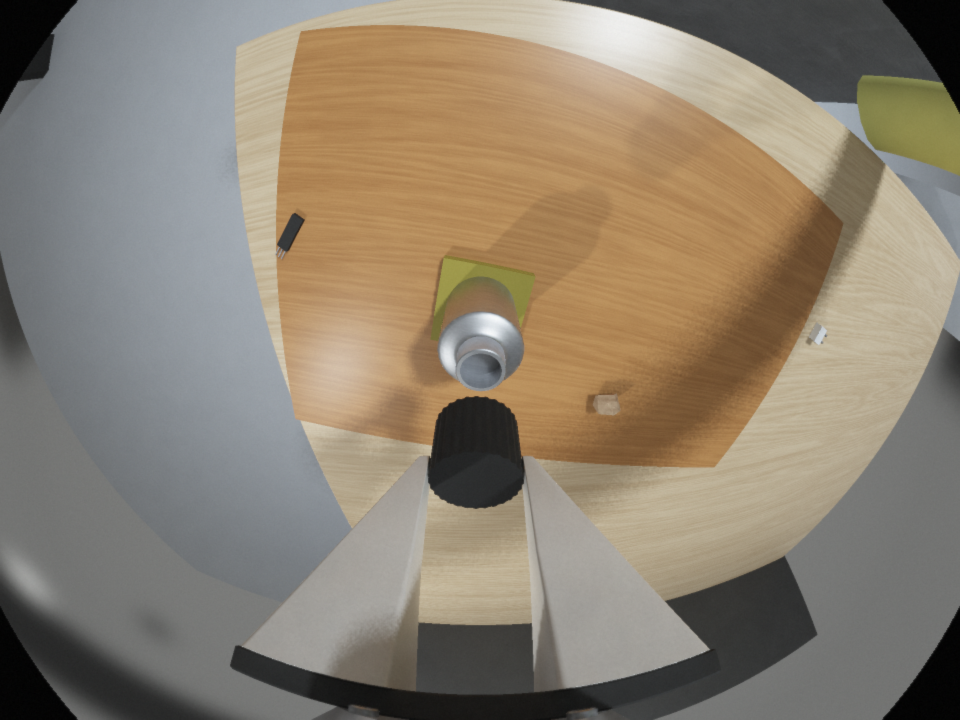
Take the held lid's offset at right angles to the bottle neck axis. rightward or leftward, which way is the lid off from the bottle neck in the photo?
leftward
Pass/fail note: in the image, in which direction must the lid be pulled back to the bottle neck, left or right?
Right
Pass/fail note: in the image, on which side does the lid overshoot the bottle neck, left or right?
Left
